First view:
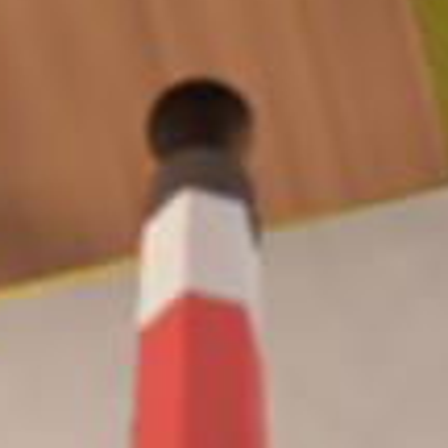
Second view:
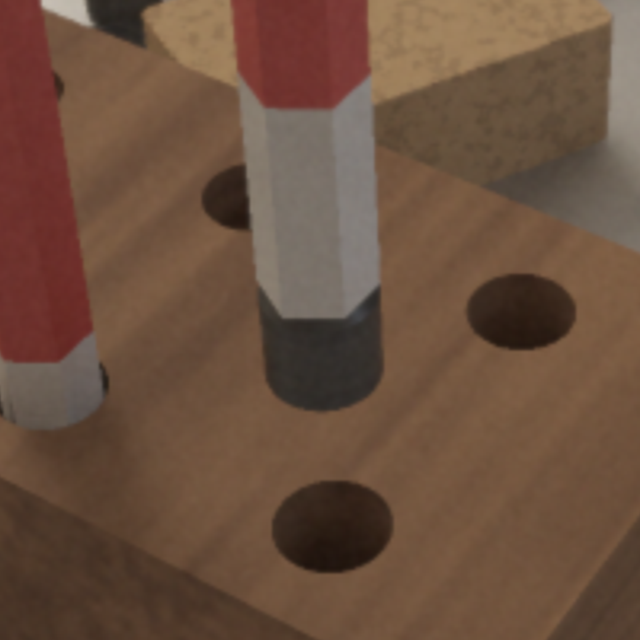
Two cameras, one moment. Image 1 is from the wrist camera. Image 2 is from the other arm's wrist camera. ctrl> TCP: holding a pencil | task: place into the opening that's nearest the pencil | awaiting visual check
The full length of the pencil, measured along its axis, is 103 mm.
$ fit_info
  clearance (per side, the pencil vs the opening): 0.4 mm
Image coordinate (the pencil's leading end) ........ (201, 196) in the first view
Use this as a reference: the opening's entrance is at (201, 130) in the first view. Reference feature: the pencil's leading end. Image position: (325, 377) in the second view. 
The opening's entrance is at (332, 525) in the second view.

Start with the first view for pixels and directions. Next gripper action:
It's lined up and straight, so push it straight in.
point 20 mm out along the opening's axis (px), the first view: (201, 209)
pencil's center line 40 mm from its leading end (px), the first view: (200, 408)
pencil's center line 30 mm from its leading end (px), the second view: (304, 73)
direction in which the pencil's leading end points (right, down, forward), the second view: [-0.02, 0.75, 0.66]
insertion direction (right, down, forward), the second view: [-0.02, 0.75, 0.66]
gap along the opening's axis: 17 mm
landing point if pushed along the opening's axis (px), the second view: (334, 524)
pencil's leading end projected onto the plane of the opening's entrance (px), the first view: (201, 128)

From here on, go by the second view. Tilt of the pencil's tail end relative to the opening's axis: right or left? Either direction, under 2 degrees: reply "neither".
neither

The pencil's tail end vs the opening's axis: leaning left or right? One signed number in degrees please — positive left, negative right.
0
